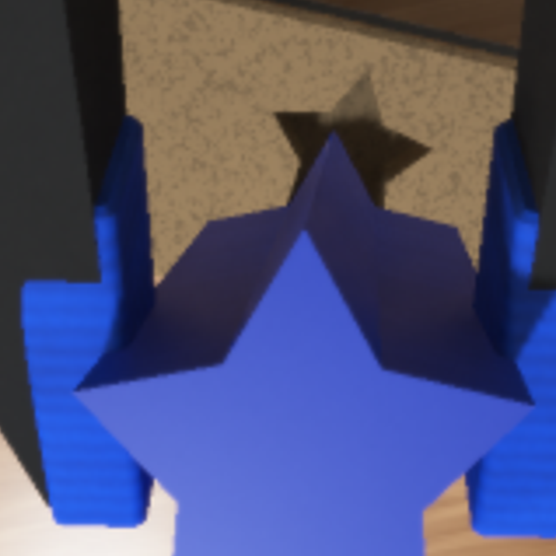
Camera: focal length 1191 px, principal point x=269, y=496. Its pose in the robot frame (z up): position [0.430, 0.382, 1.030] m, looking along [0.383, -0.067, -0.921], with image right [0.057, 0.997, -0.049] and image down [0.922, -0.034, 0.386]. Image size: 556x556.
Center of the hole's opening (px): x=347, y=158
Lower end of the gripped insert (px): x=330, y=264
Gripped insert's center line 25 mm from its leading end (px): x=321, y=321
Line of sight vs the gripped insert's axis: 11°
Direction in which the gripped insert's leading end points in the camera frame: [0.08, -0.37, 0.93]

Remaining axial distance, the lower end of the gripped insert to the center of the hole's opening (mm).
Hard to tell from nearly end-on: about 59 to 79 mm. A look from the side would settle it.
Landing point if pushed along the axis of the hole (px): x=331, y=172

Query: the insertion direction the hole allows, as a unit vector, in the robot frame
[0.00, 0.00, -1.00]

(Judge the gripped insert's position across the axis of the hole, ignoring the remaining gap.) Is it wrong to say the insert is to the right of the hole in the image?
Yes

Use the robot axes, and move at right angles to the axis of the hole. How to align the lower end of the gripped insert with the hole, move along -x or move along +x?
-x

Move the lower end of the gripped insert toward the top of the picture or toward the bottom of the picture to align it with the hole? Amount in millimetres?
2.2 mm up

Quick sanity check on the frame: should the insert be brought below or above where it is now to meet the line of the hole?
Above

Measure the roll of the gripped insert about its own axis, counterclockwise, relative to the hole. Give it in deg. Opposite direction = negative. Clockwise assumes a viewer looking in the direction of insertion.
12

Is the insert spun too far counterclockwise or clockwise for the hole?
Counterclockwise

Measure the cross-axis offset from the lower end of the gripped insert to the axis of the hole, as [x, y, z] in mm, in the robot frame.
[-2.0, 2.6, 0.0]

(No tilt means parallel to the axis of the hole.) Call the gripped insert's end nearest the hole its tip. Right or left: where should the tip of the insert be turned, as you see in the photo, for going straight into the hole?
left

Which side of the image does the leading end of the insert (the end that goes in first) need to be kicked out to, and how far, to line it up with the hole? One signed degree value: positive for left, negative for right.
2°

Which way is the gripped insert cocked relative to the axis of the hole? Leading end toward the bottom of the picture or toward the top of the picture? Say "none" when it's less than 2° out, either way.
none
